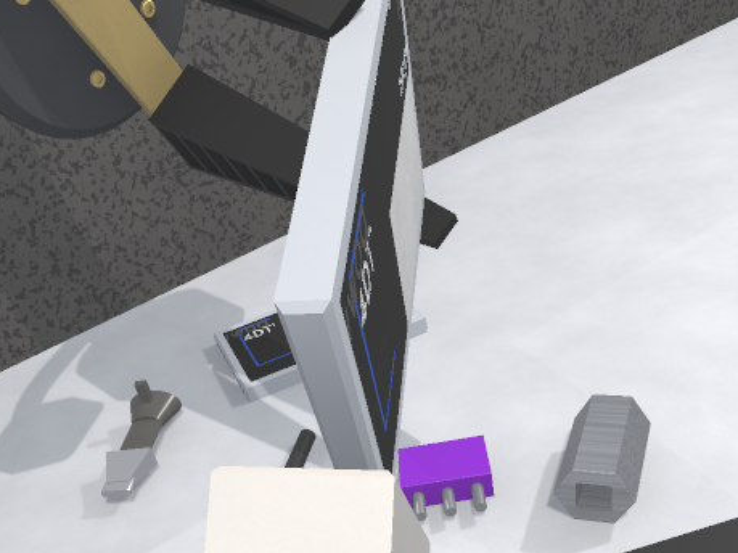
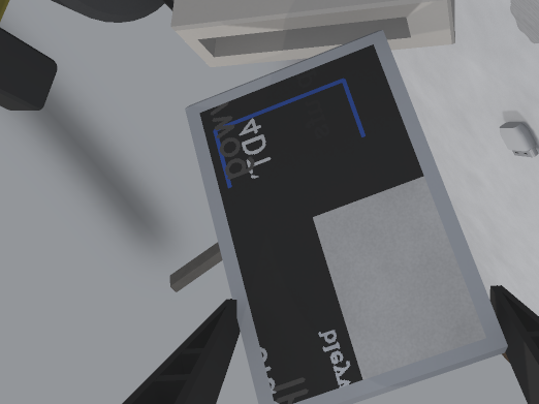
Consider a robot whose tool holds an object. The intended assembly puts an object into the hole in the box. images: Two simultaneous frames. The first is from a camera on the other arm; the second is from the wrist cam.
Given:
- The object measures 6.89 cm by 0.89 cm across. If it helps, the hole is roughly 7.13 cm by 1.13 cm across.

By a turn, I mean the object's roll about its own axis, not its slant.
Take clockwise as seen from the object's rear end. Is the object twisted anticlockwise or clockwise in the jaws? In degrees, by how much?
9° anticlockwise

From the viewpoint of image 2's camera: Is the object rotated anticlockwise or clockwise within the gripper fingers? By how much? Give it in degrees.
9° anticlockwise

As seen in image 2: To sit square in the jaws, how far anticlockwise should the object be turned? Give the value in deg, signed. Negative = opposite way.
-9
